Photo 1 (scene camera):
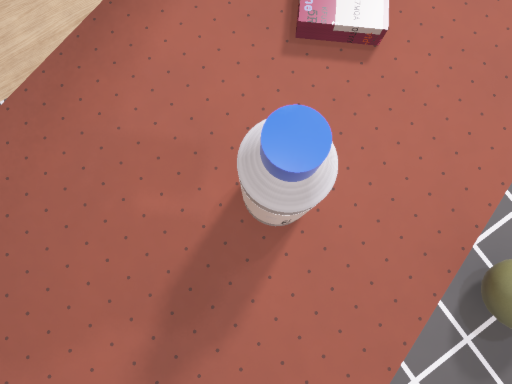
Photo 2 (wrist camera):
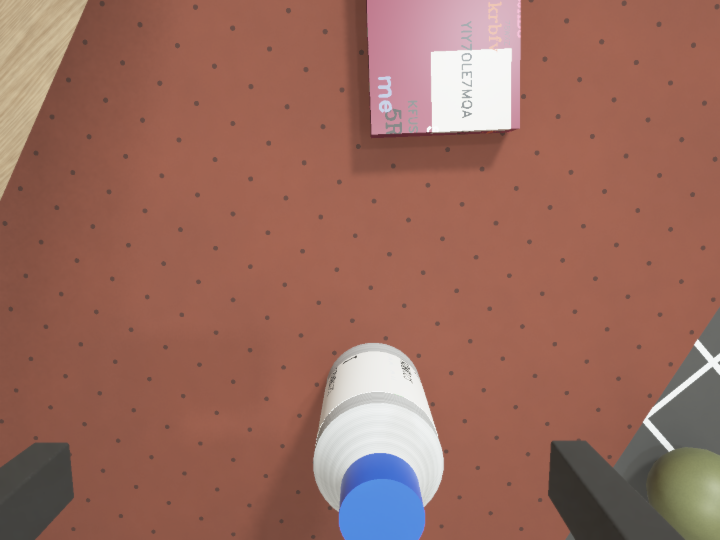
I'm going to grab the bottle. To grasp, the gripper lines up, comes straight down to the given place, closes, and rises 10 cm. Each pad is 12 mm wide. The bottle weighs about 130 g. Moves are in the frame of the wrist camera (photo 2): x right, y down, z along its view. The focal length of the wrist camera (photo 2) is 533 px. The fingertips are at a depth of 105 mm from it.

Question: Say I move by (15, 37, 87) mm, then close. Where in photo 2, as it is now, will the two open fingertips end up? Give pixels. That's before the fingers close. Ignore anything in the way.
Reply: (242, 481) and (504, 480)

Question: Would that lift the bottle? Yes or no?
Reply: Yes

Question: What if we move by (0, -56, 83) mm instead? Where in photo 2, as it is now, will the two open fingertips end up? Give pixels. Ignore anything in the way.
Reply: (198, 224) and (465, 223)
